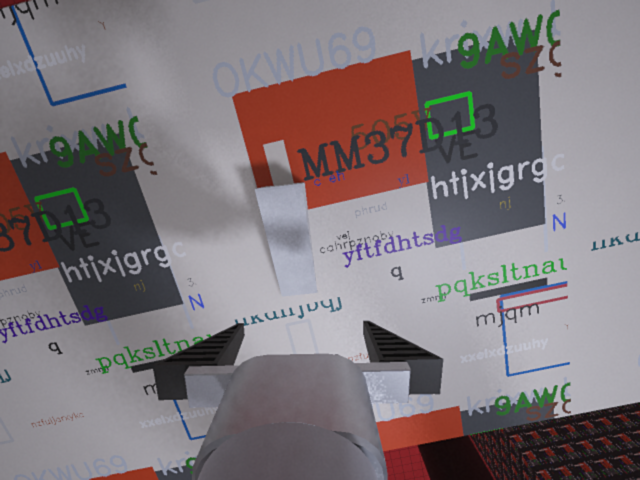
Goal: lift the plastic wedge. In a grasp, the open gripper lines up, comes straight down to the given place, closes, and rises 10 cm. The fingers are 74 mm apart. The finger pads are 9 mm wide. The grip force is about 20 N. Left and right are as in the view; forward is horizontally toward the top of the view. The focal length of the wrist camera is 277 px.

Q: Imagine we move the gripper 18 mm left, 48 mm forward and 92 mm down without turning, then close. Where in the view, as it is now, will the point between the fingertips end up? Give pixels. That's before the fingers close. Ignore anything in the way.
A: (287, 225)

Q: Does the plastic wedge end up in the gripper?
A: Yes.
